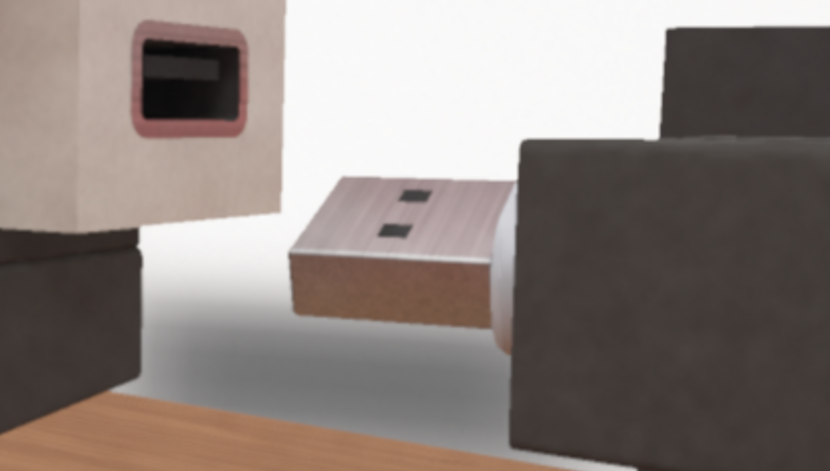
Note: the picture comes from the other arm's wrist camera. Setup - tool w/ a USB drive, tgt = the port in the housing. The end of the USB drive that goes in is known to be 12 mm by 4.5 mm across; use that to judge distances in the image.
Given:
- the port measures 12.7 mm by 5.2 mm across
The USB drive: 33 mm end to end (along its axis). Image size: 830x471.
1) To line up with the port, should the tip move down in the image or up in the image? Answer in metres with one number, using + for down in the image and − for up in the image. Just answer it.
-0.0102
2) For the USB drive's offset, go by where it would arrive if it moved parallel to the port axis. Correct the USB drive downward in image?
No
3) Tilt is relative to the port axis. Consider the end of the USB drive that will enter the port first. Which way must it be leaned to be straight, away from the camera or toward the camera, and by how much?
Away from the camera, 10°
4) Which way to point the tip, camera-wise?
Away from the camera.
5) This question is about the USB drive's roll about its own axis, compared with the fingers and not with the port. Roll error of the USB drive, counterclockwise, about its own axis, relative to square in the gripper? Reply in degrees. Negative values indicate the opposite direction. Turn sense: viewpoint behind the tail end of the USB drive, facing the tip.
21
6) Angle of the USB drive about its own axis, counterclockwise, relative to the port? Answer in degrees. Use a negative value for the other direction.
21
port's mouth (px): [192, 81]
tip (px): [316, 242]
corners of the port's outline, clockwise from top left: [141, 37], [240, 46], [238, 121], [139, 120]
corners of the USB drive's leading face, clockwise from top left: [339, 173], [344, 235], [291, 317], [285, 249]
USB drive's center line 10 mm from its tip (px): [479, 250]
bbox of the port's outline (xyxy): [139, 37, 240, 121]
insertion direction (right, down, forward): [-0.79, -0.05, 0.61]
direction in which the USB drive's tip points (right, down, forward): [-0.89, -0.04, 0.46]
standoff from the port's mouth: 0.0095 m
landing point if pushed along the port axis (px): [186, 233]
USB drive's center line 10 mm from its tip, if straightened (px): [471, 252]
